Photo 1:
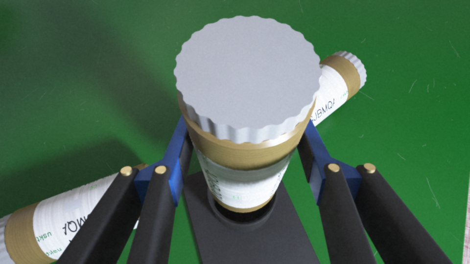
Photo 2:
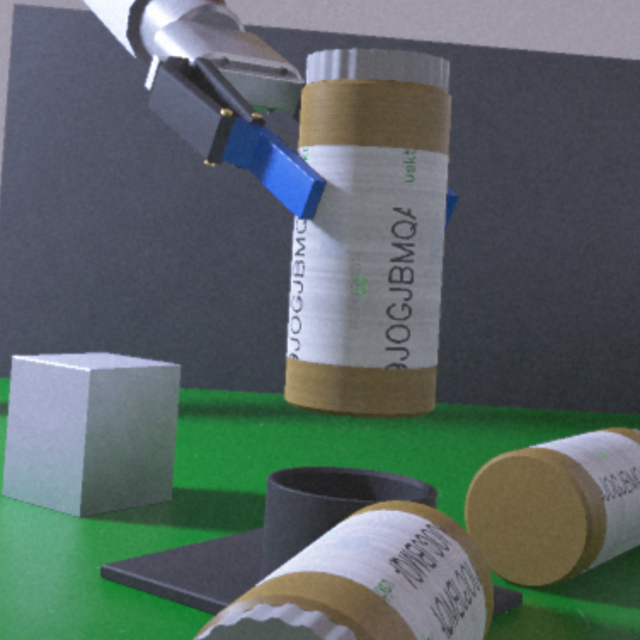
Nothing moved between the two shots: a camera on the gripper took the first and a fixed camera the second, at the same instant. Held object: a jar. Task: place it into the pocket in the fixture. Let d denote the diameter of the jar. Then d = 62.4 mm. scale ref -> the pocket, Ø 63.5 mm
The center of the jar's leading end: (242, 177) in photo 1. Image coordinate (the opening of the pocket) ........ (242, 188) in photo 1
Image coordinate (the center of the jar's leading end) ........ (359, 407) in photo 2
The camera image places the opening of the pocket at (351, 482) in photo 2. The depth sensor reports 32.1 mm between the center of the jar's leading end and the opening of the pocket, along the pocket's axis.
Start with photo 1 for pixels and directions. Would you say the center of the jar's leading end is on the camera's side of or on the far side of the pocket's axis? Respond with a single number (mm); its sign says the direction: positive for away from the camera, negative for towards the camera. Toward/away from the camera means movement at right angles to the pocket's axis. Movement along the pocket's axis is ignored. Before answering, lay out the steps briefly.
Photo 1: bottom at (242, 177), pocket at (242, 188)
Photo 2: bottom at (359, 407), pocket at (351, 482)
Let g be the gap along the axis, d the offset away from photo 1's camera, and s the offset to the right in photo 1
s ≈ 0.3 mm
In photo 1 it looks 10.2 mm out along the axis: 0.27 g + 0.96 d = 10.2
In photo 2 it looks 31.2 mm out along the axis: 0.98 g - 0.15 d - 0.11 s = 31.2
Solving: g = 32.1 mm, d = 1.6 mm
=> +1.6
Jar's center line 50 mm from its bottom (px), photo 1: (243, 155)
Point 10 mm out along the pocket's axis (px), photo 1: (242, 186)
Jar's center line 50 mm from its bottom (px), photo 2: (365, 287)
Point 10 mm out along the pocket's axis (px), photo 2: (353, 459)
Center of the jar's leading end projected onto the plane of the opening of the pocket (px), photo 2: (353, 483)
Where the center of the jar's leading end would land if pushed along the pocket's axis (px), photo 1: (242, 187)
